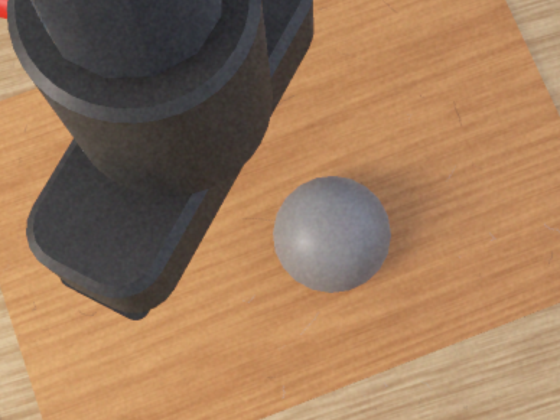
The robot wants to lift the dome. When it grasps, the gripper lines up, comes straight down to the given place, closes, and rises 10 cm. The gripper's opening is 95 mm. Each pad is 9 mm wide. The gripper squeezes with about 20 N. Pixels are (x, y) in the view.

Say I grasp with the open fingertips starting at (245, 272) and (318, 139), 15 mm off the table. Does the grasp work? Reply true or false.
false
